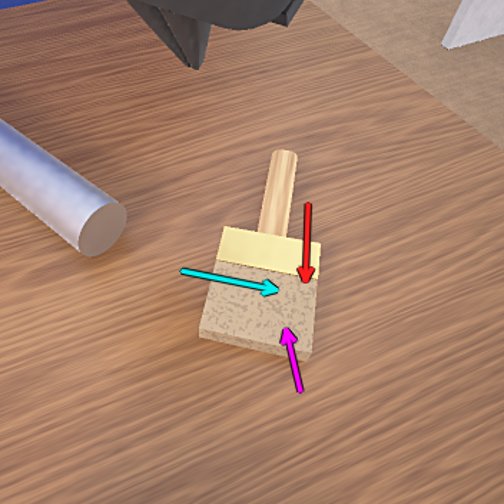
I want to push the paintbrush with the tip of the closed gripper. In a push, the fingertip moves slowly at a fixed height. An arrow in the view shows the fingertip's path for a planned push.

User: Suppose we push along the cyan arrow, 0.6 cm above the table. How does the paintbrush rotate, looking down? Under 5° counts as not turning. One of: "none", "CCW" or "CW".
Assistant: CCW
